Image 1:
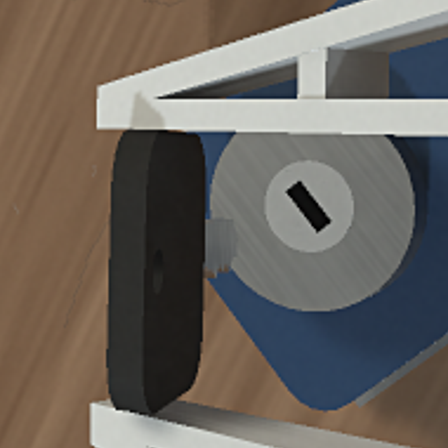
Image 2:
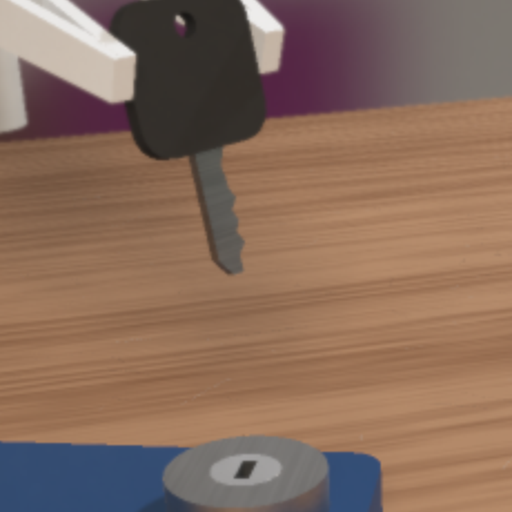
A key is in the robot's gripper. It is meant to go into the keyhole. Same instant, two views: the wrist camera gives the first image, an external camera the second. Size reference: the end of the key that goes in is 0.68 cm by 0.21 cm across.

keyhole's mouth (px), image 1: x=308, y=206
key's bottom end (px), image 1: x=228, y=247
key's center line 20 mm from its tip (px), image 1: x=191, y=256
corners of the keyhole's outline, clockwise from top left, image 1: x=285, y=191, x=299, y=179, x=332, y=221, x=317, y=233
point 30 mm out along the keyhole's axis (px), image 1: x=232, y=224
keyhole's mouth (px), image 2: x=245, y=469
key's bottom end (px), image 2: x=235, y=273
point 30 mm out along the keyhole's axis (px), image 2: x=233, y=309
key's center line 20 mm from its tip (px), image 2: x=209, y=156
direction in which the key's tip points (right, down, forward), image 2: [0.20, 0.94, 0.27]
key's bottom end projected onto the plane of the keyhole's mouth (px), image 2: x=249, y=463
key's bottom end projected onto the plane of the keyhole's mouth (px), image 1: x=319, y=222
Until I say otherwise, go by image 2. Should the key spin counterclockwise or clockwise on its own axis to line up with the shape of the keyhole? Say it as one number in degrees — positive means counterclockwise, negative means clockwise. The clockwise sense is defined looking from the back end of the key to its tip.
40
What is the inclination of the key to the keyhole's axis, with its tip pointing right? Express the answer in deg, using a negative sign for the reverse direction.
8
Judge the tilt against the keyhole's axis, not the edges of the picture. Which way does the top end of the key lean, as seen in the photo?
Left
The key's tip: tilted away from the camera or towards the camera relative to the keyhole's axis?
towards
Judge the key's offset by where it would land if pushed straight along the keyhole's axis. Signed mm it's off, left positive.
-0.8 mm
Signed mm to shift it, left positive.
0.8 mm
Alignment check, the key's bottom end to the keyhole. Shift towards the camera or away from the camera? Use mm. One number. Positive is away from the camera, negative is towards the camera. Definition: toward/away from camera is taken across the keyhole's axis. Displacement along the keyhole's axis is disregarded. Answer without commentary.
-2.5
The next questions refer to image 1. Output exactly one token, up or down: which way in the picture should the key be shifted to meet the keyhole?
up
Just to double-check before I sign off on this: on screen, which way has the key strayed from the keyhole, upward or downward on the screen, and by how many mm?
Downward, 2.5 mm
